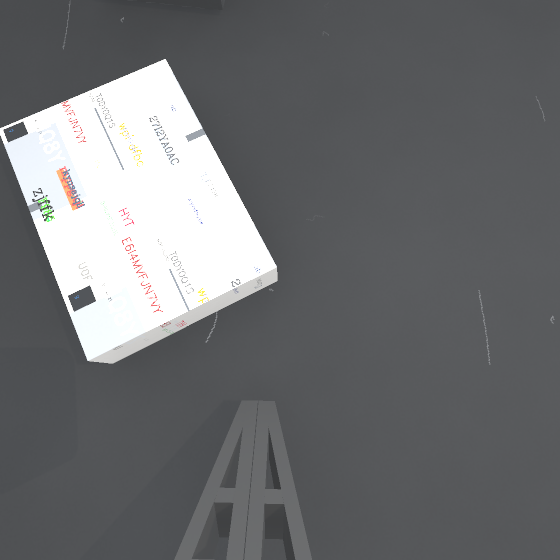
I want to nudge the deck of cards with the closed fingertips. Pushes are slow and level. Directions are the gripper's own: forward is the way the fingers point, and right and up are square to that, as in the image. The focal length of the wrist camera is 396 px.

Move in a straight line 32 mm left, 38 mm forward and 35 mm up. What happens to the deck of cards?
It slides along with almost no turn.

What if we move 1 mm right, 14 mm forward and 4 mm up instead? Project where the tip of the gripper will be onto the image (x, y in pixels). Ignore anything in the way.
[265, 370]
